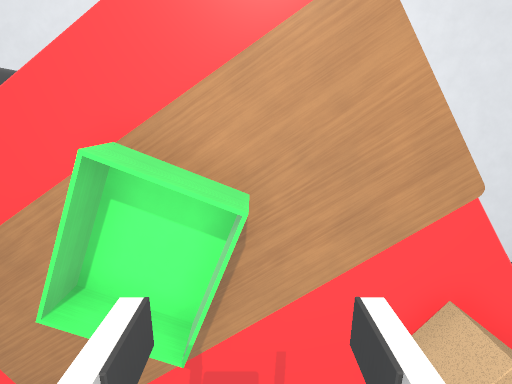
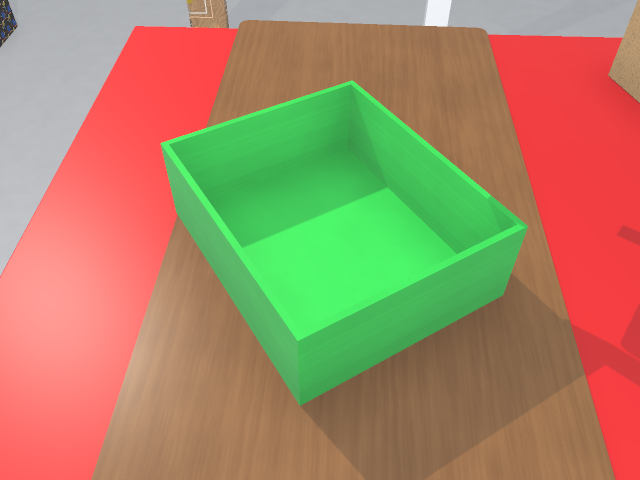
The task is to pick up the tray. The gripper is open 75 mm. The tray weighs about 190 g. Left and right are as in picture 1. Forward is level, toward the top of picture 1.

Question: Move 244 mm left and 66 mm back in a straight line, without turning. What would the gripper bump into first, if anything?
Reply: Nothing
